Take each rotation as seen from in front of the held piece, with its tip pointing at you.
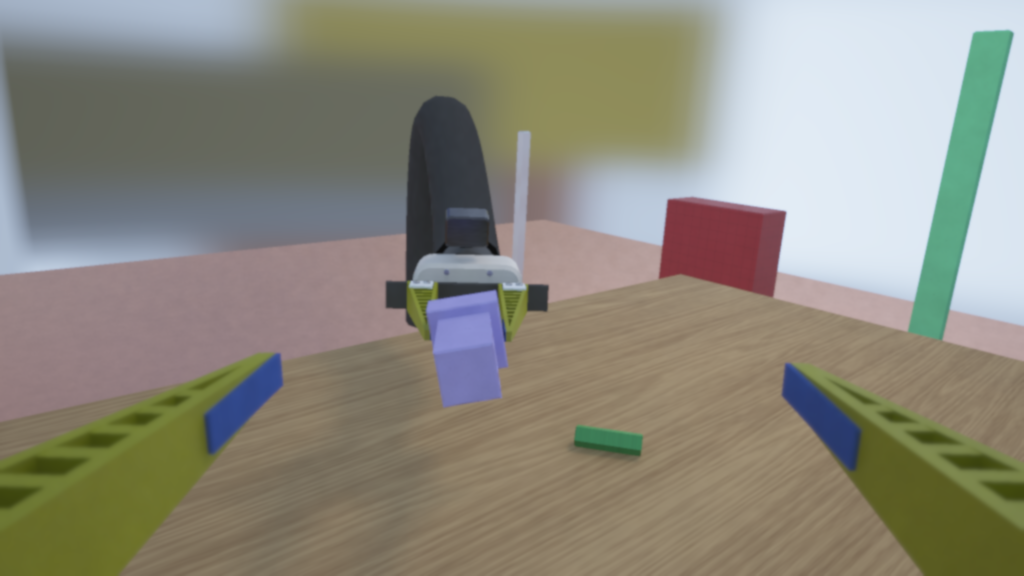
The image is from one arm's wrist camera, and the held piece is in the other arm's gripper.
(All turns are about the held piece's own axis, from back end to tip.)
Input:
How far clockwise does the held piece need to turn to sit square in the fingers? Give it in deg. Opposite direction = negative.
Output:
11
